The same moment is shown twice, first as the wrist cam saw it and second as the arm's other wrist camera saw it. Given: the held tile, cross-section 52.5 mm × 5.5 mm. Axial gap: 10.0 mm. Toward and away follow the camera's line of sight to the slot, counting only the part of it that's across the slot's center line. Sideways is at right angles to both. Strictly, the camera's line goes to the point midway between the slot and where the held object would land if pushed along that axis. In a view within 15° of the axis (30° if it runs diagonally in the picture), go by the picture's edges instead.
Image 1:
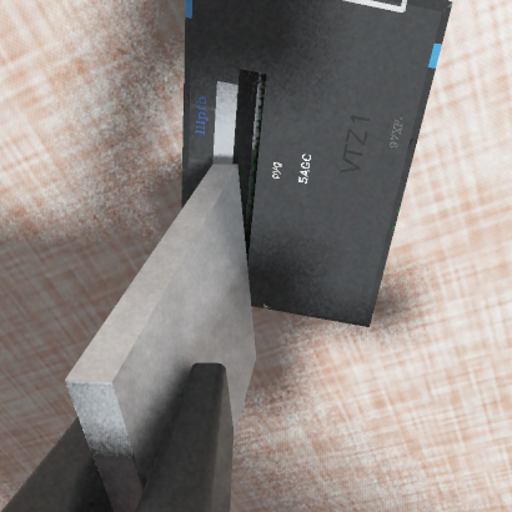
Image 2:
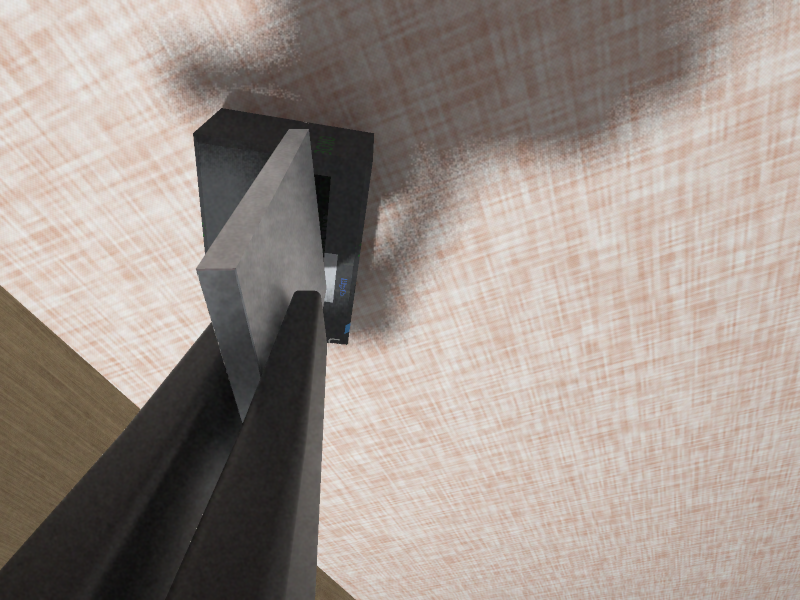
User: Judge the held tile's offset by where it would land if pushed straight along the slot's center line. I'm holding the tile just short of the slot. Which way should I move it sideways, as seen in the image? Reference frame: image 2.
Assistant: Right.
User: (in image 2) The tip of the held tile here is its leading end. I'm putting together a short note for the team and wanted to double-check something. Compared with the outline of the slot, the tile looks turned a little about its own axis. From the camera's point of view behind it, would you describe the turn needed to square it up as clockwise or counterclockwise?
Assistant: Clockwise
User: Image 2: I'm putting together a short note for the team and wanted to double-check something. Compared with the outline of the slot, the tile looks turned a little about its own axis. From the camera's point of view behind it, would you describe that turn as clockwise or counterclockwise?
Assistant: Counterclockwise
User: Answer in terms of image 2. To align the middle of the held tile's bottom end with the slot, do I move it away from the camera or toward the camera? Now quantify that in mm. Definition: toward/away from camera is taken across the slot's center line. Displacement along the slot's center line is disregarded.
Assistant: away, 16.1 mm
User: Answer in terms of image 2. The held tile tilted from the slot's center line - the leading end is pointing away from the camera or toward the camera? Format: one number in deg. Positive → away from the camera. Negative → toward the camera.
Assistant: 2
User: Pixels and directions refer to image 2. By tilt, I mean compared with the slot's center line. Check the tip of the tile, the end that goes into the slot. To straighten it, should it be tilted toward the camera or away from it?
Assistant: Toward the camera
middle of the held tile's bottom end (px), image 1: [237, 271]
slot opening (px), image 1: [242, 191]
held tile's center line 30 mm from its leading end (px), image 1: [210, 340]
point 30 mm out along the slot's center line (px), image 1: [216, 239]
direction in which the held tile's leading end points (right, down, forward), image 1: [0.07, -0.62, 0.78]
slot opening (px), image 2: [316, 247]
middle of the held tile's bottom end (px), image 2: [309, 216]
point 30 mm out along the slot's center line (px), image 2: [304, 298]
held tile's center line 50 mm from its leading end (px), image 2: [280, 311]
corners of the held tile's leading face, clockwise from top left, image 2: [289, 128], [309, 128], [326, 287], [310, 287]
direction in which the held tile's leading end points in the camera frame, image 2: [-0.03, -0.57, 0.82]
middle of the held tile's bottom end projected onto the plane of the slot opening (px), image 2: [313, 203]
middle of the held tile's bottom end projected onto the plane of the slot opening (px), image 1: [244, 254]
